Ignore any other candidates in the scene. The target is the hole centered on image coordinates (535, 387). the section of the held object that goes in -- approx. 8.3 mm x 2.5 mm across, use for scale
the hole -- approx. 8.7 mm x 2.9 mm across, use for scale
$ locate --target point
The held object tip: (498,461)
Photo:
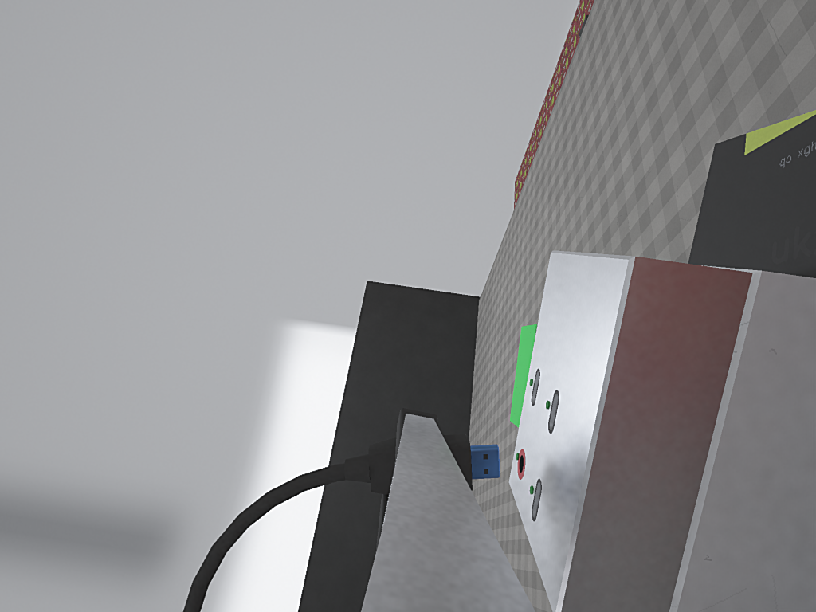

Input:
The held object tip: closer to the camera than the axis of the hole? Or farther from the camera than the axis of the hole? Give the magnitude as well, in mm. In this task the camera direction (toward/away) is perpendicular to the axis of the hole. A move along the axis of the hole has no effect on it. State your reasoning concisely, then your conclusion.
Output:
Leading end at (498,461), hole at (535,387)
Gap along the axis ≈ 8.8 mm
Pushed straight in, it lands at (534,466)
Its miss has a component of 5.7 px closer to the camera
Scale that way ≈ 1.12 px/mm
Offset = 5.7 / 1.12 = 5.1 mm
Answer: 5.1 mm closer
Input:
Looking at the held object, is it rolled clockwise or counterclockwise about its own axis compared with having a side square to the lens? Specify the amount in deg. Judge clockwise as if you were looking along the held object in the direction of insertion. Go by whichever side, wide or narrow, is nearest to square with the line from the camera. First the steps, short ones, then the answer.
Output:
Across its leading end, its midline runs from (498,444) to (499,477)
Square to the camera, that would run from (496,443) to (500,479)
So it's rolled about 26° clockwise
Answer: 26° clockwise
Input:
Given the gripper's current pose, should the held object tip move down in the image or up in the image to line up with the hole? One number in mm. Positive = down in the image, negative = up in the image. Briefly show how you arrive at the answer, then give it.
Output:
Leading end at (498,461), hole at (535,387)
Gap along the axis ≈ 8.8 mm
Pushed straight in, it lands at (534,466)
Its miss has a component of 78.3 px down in the image
Scale that way ≈ 4.08 px/mm
Offset = 78.3 / 4.08 = 19.2 mm
Answer: -19.2
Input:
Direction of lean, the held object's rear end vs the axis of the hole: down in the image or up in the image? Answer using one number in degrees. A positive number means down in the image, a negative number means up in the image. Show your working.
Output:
Leading end at (498,461)
30 mm back along its center line: (375,467)
If it were straight, that would be at (376,442)
The difference has a component of 25.6 px down in the image
At about 4.31 px/mm, that's 25.6 / 4.31 = 5.9 mm
Its rear end leans asin(5.9 / 30) = 11° that way, so its leading end points up in the image
Answer: 11
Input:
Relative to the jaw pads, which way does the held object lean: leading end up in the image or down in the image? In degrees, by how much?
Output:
15° up
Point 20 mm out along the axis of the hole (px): (459,376)
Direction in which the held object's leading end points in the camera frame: [1.00, -0.06, -0.01]
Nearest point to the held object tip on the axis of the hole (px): (502,382)
